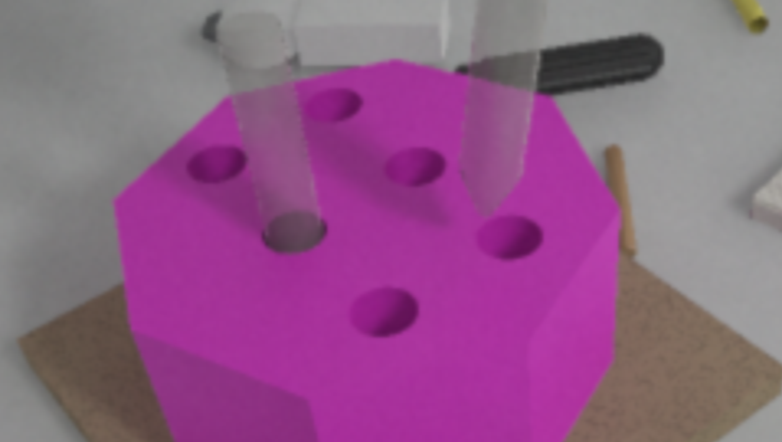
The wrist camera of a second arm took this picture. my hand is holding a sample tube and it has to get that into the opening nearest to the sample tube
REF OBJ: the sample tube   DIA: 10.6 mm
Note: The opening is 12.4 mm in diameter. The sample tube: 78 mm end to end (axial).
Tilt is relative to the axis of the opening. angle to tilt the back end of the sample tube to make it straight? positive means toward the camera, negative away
-2°
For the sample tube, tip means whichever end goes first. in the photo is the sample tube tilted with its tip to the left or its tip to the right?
left
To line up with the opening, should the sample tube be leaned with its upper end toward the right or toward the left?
Its upper end should be leaned toward the left.
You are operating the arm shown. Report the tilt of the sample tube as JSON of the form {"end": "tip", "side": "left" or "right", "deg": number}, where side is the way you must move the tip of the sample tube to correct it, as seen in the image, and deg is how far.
{"end": "tip", "side": "right", "deg": 8}
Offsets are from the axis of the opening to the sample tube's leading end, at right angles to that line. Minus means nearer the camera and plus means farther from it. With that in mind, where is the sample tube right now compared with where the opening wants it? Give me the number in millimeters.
-3.1 mm
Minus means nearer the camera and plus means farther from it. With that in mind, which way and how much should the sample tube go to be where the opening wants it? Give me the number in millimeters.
+3.1 mm
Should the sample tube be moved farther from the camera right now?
Yes
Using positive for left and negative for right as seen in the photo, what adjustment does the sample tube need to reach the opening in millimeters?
-4.2 mm
